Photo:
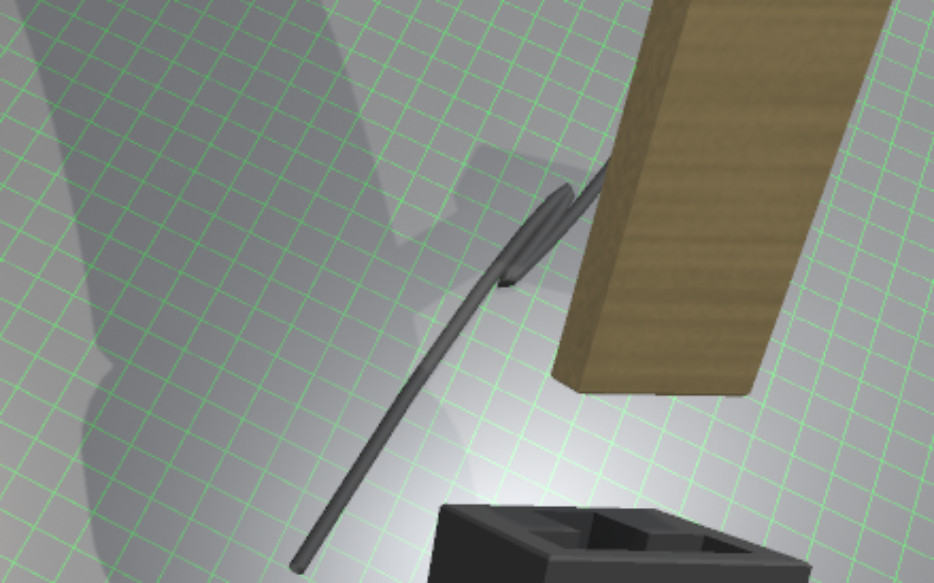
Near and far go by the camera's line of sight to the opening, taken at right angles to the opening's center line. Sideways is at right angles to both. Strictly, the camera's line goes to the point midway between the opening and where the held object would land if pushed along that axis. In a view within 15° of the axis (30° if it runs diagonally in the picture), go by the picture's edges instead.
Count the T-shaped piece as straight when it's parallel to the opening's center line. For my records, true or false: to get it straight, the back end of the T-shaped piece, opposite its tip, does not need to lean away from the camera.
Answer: False

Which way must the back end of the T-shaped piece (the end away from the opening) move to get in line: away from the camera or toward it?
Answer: Away from the camera

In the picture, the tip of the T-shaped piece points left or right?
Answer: left

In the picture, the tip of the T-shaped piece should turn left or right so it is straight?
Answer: right

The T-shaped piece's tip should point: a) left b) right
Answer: b

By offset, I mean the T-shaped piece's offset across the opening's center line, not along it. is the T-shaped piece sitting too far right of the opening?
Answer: no

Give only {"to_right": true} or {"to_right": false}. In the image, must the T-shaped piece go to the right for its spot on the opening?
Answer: {"to_right": true}

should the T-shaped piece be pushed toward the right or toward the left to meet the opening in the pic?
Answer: toward the right
